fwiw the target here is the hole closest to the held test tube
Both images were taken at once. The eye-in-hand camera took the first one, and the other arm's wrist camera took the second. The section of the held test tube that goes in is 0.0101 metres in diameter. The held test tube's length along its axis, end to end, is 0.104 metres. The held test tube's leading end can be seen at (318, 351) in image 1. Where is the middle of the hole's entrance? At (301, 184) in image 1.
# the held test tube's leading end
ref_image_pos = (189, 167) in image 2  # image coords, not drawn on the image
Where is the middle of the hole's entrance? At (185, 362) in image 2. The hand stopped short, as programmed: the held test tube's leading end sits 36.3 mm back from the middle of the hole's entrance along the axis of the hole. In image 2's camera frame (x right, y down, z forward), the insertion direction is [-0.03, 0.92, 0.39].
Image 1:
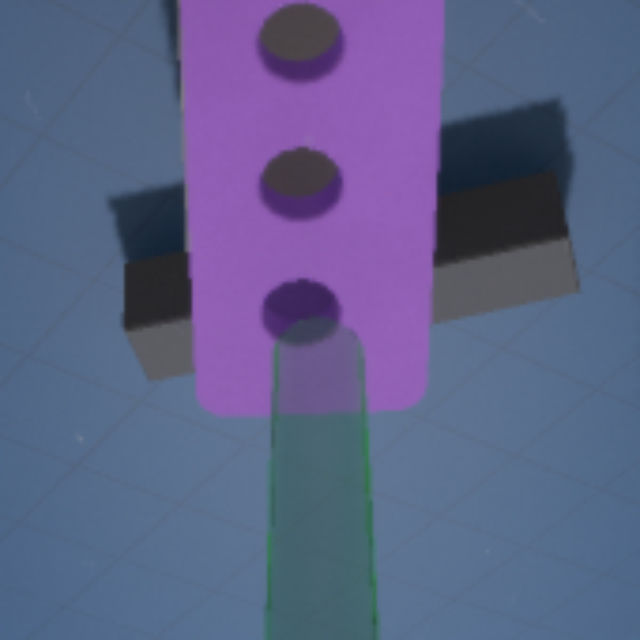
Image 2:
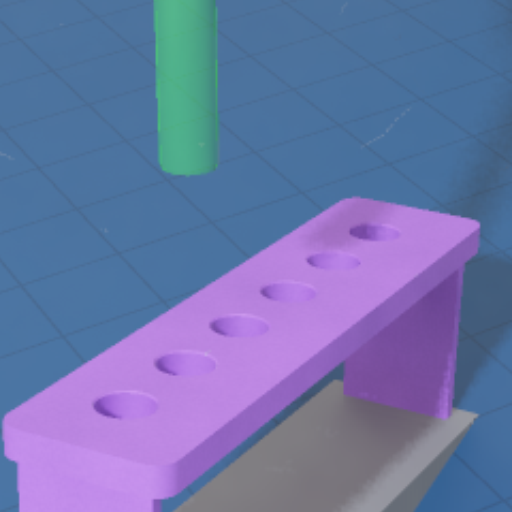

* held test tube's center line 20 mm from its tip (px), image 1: (319, 466)
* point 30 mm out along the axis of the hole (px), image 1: (315, 316)
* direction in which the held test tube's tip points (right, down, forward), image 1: [0.00, -0.42, 0.91]
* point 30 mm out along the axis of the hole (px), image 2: (189, 202)
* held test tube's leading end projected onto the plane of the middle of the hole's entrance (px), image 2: (184, 363)
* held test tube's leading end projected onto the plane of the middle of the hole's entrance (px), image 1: (300, 187)
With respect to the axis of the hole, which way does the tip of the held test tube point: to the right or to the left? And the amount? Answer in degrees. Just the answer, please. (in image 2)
3 degrees right
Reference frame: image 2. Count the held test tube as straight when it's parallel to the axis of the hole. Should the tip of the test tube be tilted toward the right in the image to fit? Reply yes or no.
no
